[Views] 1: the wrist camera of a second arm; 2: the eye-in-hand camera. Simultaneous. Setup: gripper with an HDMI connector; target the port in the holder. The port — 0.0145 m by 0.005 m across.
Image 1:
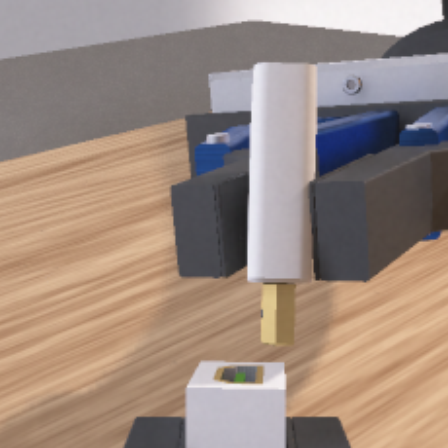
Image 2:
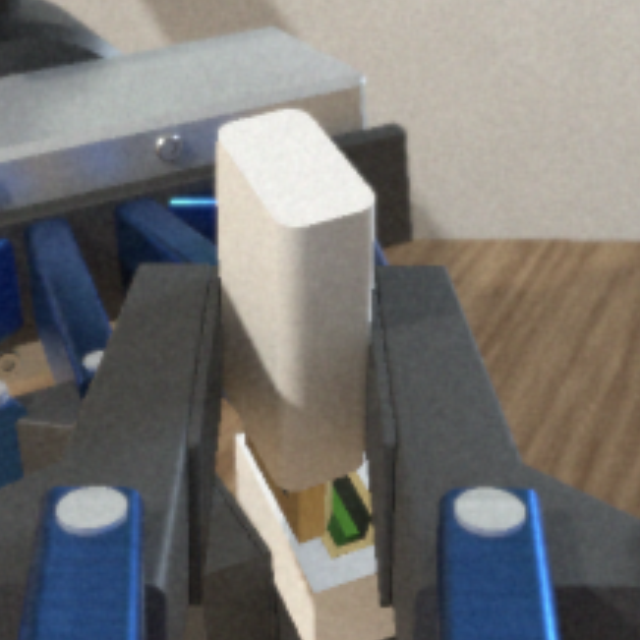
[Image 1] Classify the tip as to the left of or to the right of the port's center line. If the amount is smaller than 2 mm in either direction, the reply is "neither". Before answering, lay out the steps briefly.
Tip at [276, 342], port at [239, 374]
Gap along the axis ≈ 4.5 mm
Pushed straight in, it lands at [275, 372]
Its miss has a component of 36.4 px to the right
Scale that way ≈ 6.67 px/mm
Offset = 36.4 / 6.67 = 5.5 mm
Final answer: Right
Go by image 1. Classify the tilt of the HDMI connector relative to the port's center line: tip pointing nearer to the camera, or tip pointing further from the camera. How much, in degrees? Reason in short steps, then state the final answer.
If it were straight, the HDMI connector would be seen about 82° from end-on
It's seen about 86° from end-on
Its tail end leans 86 - 82 = 4° further from the camera, so its tip points nearer to the camera
Final answer: Nearer, 4 degrees
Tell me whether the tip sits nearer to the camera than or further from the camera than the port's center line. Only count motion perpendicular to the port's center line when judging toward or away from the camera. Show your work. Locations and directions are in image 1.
Image 1: tip at [276, 342], port at [239, 374]
Image 2: tip at [291, 486], port at [331, 490]
Let g be the gap along the axis, d the offset away from image 1's camera, and s the offset to the right in image 1
s ≈ 5.5 mm
In image 1 it looks 4.8 mm out along the axis: 0.99 g + 0.17 d = 4.8
In image 2 it looks 0.3 mm out along the axis: 0.7 g - 0.65 d - 0.3 s = 0.3
Solving: g = 4.5 mm, d = 1.9 mm
Final answer: Further
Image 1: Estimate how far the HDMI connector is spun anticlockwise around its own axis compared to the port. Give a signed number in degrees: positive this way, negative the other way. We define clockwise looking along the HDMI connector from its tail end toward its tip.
2
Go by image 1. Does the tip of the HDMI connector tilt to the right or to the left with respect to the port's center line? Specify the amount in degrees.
Left, 1 degree
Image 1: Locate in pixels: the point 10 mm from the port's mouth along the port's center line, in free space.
[240, 307]
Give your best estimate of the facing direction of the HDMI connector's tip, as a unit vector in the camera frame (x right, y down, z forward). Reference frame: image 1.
[-0.03, 1.00, -0.02]
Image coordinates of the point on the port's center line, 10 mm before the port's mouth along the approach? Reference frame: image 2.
[332, 418]
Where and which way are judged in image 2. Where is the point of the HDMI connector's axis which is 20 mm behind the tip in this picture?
[292, 339]
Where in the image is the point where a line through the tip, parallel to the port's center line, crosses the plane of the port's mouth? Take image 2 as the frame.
[291, 519]
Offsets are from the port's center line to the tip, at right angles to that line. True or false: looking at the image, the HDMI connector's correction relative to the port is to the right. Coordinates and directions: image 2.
True
